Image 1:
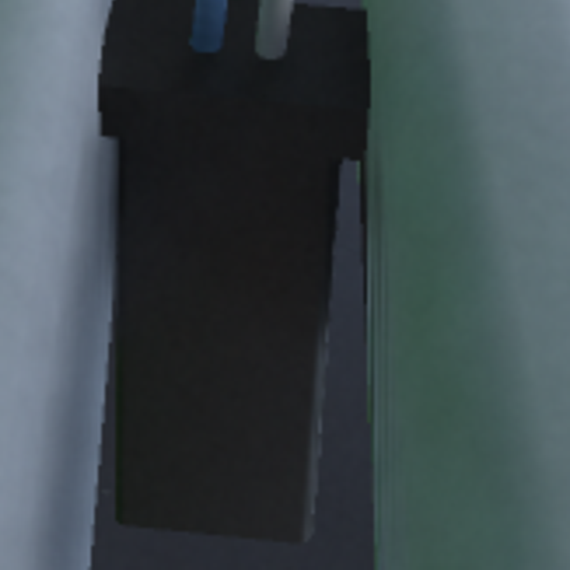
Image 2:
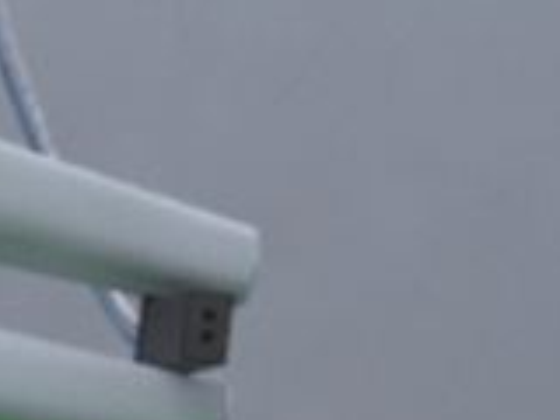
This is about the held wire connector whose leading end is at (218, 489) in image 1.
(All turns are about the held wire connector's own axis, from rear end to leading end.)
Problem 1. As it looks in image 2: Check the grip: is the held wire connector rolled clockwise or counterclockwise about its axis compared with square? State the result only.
Counterclockwise

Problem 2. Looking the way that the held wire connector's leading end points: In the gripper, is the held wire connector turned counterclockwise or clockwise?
Clockwise

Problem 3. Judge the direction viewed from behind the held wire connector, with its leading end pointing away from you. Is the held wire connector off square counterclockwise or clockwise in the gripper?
Clockwise

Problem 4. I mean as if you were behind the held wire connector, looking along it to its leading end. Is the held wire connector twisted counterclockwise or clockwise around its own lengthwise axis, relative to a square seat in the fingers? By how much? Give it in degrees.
5° clockwise
